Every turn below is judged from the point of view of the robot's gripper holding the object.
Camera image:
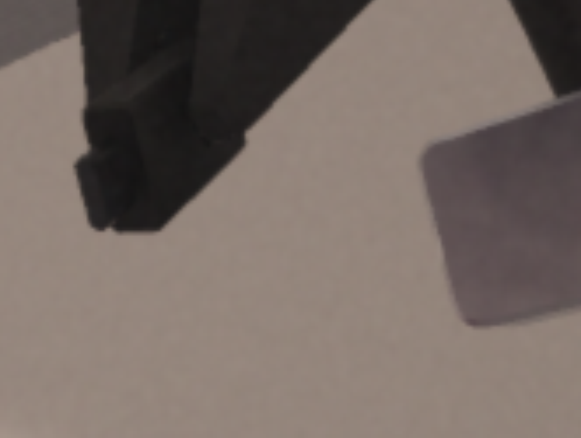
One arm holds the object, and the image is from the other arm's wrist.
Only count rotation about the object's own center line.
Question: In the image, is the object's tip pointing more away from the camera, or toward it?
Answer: toward
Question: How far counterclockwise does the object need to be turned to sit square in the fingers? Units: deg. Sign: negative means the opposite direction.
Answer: -14
